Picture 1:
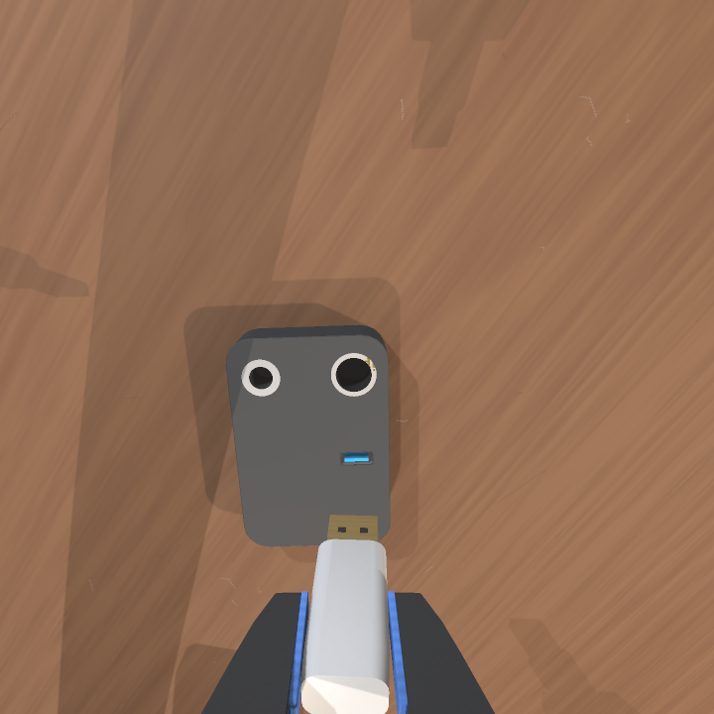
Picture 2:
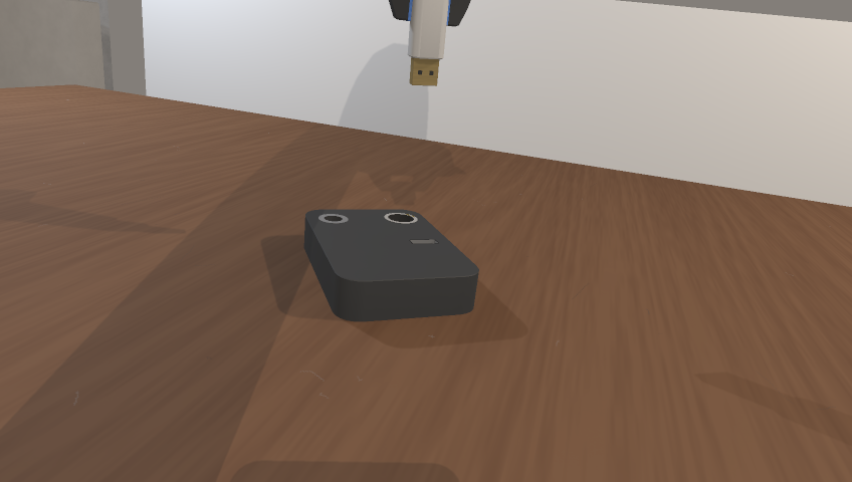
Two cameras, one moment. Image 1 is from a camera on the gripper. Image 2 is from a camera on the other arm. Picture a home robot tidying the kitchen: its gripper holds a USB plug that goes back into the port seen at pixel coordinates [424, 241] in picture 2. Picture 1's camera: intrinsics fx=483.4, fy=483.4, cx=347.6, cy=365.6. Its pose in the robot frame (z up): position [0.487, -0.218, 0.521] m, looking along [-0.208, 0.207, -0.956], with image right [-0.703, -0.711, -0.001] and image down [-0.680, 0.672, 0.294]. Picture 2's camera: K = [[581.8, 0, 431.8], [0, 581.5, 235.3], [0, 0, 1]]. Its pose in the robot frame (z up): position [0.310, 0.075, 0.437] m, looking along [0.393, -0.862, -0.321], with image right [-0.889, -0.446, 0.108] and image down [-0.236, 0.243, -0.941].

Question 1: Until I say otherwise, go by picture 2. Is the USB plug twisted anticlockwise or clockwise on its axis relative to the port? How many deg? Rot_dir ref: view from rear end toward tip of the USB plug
clockwise, 2.0°
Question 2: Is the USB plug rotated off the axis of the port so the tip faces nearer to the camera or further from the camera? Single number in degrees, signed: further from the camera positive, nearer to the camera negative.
4.4
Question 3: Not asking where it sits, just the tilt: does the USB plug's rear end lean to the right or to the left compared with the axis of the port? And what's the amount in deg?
left, 1.1°
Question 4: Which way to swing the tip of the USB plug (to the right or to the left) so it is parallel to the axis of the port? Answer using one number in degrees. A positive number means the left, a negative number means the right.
1.1
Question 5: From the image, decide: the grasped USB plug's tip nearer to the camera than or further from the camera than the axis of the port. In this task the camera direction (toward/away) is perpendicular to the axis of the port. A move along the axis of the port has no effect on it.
further
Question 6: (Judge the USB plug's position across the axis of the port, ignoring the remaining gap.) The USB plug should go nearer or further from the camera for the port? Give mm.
Nearer, 17.1 mm.
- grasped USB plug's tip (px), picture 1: [353, 522]
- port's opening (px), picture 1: [356, 458]
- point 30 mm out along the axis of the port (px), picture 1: [357, 500]
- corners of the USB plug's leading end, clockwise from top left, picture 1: [329, 514], [377, 515], [377, 530], [330, 528]
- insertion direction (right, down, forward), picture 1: [0.00, -0.29, 0.96]
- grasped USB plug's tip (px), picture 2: [423, 84]
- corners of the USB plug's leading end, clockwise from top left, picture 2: [409, 83], [434, 84], [437, 86], [411, 85]
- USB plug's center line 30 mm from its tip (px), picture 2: [428, 14]
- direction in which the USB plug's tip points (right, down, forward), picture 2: [-0.09, 0.92, 0.39]
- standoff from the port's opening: 68.9 mm
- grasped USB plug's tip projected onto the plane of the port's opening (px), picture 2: [408, 228]
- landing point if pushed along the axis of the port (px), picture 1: [351, 415]
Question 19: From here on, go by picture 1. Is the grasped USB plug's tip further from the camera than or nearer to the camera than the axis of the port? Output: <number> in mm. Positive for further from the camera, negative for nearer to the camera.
-18.8
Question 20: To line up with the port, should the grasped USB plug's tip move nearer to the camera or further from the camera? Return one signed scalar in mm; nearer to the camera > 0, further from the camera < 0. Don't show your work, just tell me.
-18.8
